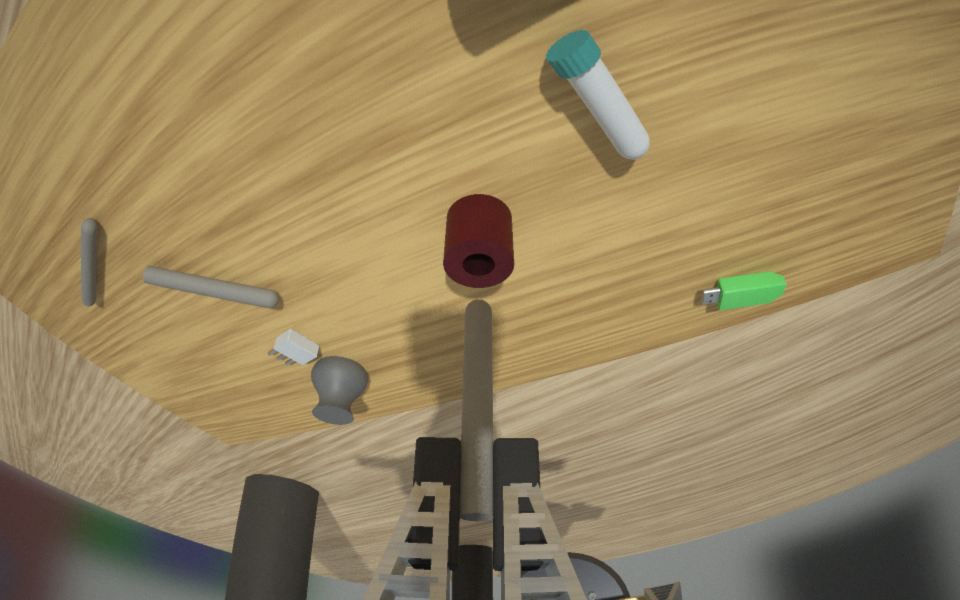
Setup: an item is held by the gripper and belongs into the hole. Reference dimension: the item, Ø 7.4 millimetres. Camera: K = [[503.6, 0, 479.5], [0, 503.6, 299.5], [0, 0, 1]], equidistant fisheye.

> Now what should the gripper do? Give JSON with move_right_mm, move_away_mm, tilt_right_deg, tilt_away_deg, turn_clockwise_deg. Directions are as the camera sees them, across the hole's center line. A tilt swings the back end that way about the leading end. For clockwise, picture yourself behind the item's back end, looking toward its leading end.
{"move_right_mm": -0.1, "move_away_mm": -0.1, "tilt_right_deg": 0, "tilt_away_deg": 0, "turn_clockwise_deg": 0}
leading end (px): (478, 302)
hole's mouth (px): (478, 264)
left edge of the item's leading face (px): (472, 302)
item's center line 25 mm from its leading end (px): (477, 382)
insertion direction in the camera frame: [0.01, -0.78, 0.63]
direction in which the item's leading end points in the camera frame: [0.01, -0.78, 0.63]
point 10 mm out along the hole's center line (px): (478, 290)
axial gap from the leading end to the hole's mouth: 14 mm
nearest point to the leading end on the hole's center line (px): (478, 302)
